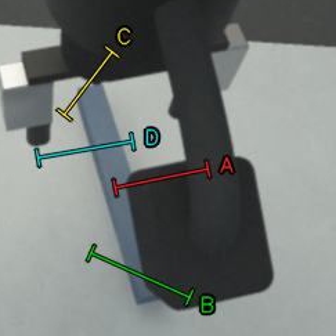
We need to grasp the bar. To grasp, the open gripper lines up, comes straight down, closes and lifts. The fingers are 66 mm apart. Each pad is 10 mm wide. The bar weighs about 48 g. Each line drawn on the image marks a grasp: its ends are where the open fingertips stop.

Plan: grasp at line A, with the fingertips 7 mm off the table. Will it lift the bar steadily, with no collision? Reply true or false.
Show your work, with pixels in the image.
Open fingertips: (115, 187) and (207, 169)
Way in: a finger hits the bar at (110, 176).
Answer: false
